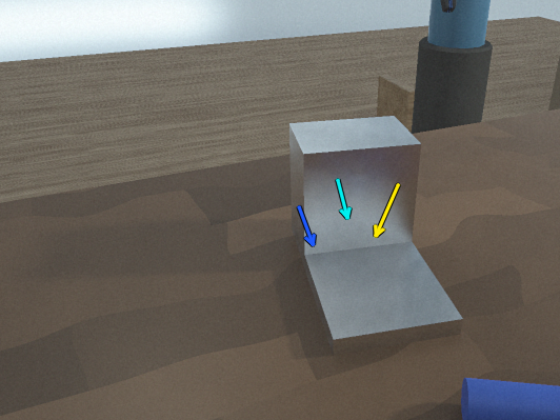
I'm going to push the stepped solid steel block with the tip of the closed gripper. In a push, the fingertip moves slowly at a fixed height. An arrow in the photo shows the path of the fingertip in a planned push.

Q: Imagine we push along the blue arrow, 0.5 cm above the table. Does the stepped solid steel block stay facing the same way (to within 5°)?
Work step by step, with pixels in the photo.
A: The push goes from (299, 207) to (312, 244).
In the photo, it goes mostly down.
The center of mass is at (354, 206). Projected to the push's height, it's at (353, 243).
The push's line passes left of the center of mass.
Pushing down, left of the center of mass, turns it counterclockwise.
Answer: No
